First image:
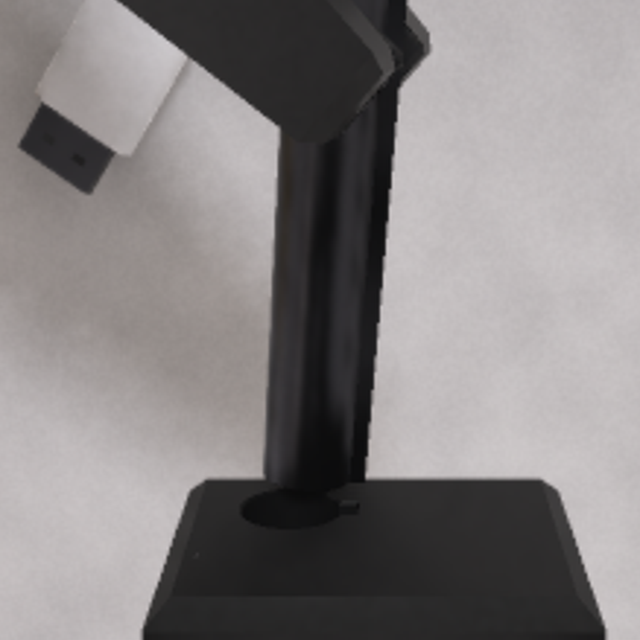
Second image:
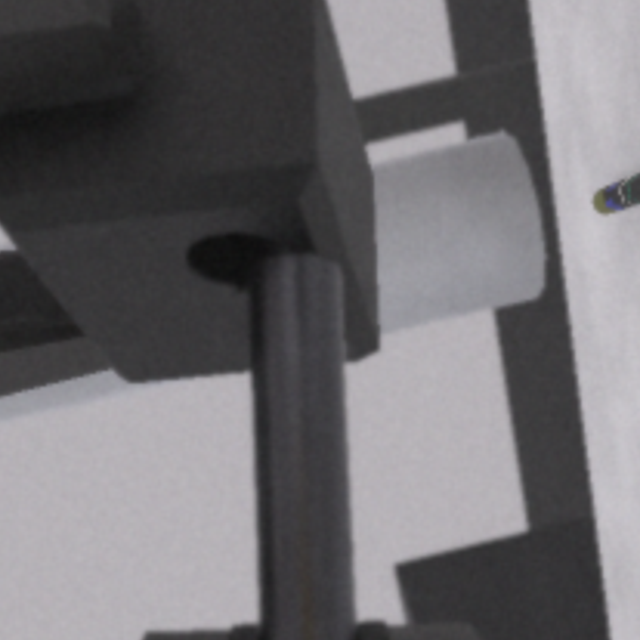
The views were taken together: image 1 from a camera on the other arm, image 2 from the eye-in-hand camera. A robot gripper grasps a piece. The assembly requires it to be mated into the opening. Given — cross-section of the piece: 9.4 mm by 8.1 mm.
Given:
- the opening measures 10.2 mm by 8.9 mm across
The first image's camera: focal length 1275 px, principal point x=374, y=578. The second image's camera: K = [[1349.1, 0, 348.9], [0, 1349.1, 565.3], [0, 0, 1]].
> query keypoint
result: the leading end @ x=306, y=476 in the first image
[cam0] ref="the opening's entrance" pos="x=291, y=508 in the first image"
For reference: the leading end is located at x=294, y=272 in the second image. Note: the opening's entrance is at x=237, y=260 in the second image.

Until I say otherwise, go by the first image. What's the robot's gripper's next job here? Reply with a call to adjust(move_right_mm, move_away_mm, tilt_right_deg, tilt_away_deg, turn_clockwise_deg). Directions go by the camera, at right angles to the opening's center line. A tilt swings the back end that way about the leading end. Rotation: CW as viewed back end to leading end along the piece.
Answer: adjust(-1.4, -4.7, -5, 0, 2)
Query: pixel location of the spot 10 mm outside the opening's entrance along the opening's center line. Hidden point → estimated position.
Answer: x=288, y=400
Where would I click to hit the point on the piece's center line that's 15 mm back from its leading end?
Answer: x=317, y=316
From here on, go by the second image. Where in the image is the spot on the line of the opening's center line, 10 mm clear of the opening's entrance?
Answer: x=237, y=365
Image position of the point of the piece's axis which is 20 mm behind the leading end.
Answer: x=302, y=494
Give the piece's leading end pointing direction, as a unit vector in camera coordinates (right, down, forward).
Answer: [-0.04, -0.98, 0.20]
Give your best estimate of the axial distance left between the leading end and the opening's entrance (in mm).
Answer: 1.2
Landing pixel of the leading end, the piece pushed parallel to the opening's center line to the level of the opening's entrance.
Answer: x=293, y=260
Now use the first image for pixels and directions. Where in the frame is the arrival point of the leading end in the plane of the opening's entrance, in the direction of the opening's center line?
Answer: x=306, y=487
